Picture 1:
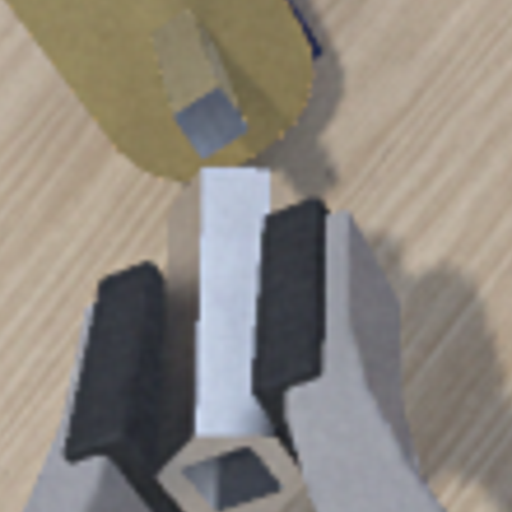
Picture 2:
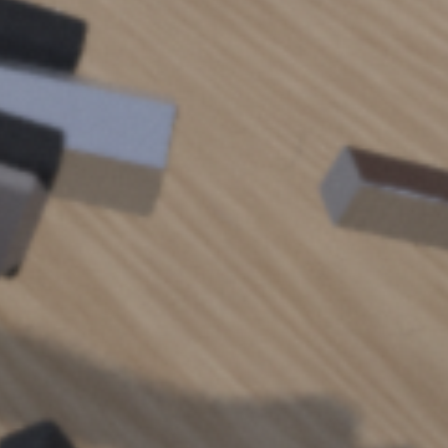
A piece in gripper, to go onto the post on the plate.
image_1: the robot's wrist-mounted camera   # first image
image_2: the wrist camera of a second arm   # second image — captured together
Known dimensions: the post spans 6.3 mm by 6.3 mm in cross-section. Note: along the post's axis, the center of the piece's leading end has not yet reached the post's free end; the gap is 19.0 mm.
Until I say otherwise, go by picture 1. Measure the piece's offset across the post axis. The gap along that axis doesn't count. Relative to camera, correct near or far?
Near
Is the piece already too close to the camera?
No
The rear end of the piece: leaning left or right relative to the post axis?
Left
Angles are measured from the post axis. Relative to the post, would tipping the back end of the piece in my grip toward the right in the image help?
Yes
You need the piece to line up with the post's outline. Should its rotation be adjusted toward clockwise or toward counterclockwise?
It should be adjusted toward counterclockwise.
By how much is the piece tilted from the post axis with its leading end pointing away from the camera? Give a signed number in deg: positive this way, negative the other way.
-15
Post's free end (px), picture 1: (211, 123)
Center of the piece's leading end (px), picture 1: (233, 209)
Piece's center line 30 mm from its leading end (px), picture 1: (232, 428)
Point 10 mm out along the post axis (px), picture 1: (221, 154)
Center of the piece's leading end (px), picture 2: (163, 156)
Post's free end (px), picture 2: (339, 185)
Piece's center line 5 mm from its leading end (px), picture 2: (114, 146)
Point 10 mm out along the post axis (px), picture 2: (255, 166)
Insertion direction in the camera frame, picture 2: [0.79, 0.13, 0.59]
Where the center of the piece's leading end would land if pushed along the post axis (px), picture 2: (325, 193)
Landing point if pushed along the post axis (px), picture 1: (212, 145)
